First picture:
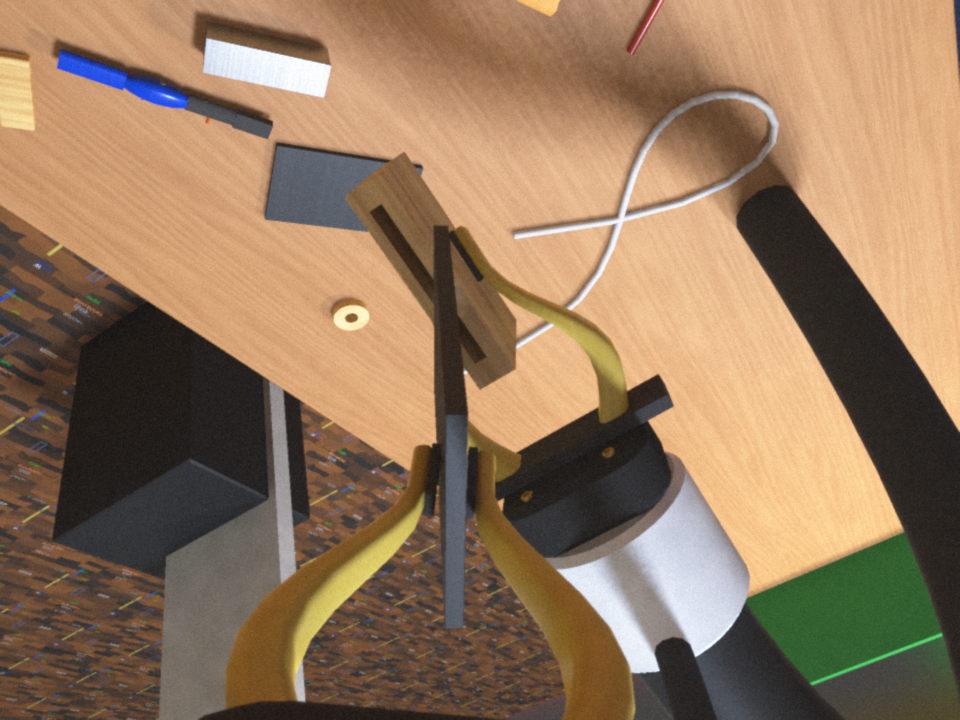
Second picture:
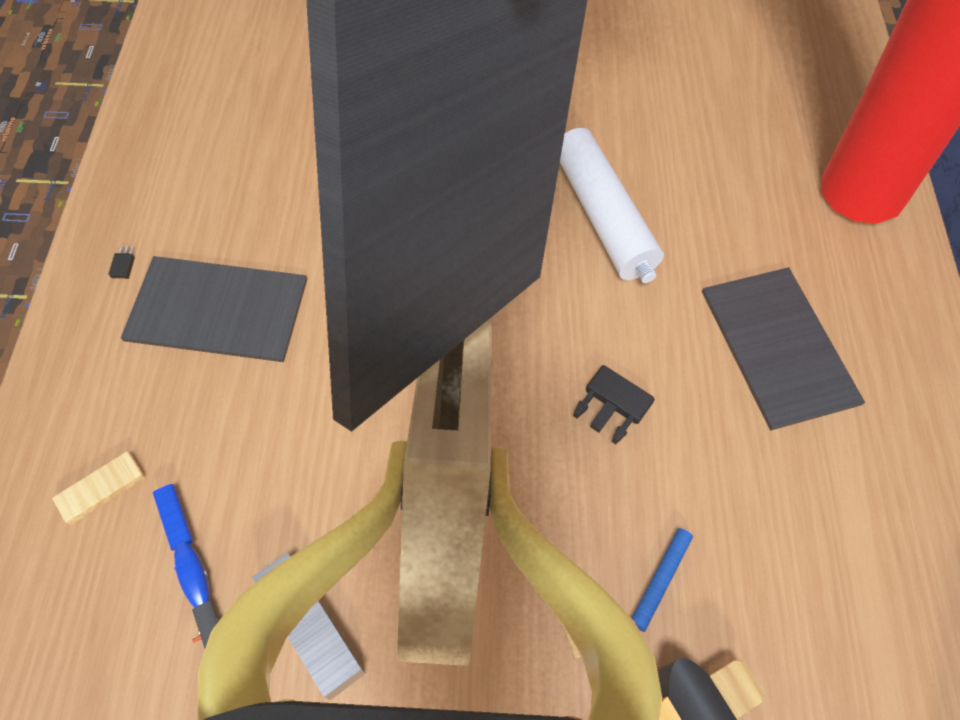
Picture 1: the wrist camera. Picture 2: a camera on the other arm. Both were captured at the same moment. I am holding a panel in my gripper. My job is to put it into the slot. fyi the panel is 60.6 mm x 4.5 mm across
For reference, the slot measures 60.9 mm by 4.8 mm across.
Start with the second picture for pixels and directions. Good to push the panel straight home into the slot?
Not yet. Tilt the panel's back end 11.5 deg away from the camera, pivoting on its tip. Twist it 34.5 deg counterclockwise, as seen from its back end. Move the panel 1 mm right and 8 mm away from the camera. Then guide it straight in.
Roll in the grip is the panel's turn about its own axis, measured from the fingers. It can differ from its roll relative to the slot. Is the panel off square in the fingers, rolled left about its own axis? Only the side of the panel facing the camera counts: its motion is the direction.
no
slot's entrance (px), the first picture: [429, 286]
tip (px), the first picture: [440, 314]
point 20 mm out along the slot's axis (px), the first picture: [423, 305]
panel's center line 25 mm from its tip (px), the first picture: [443, 353]
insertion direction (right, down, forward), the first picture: [0.04, -0.37, 0.93]
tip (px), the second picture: [448, 340]
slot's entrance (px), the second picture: [452, 344]
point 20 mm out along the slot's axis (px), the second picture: [458, 257]
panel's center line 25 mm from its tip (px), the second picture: [456, 235]
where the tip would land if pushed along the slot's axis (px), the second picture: [447, 364]
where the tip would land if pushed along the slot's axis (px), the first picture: [442, 308]
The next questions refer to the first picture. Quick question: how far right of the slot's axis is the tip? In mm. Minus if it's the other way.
6
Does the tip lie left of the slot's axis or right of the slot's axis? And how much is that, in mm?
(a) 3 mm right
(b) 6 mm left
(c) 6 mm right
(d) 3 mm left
c
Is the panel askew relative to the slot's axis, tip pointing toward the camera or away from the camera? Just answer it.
toward
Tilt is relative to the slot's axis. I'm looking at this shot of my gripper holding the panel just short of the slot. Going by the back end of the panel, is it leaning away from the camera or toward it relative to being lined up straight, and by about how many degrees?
Away from the camera, 6.6°
